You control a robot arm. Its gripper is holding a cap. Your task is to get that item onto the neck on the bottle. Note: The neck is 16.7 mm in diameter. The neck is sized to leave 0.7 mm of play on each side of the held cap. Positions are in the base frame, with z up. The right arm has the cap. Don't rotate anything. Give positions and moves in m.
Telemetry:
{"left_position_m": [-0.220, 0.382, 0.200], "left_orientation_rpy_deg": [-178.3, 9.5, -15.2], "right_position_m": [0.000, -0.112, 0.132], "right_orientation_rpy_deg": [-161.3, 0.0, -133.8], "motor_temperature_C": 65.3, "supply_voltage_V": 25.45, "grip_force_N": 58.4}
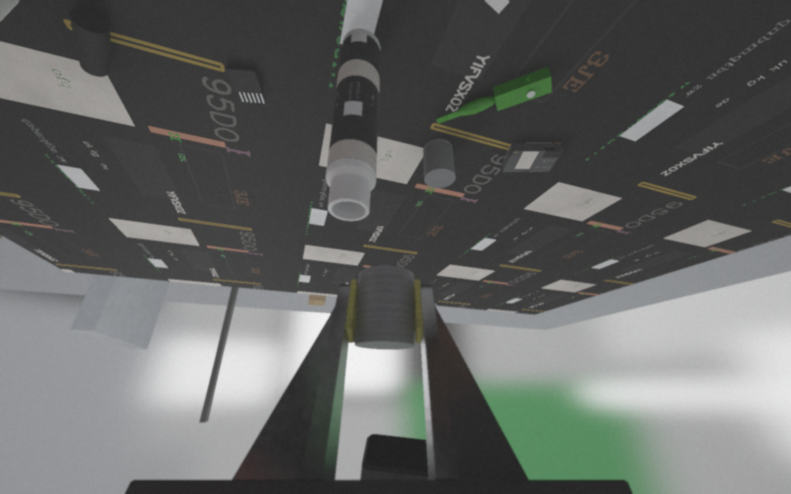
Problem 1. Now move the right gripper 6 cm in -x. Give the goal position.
[-0.060, -0.112, 0.132]
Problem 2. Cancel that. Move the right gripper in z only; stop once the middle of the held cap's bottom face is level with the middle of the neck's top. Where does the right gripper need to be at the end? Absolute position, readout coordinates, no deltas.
[0.000, -0.112, 0.110]
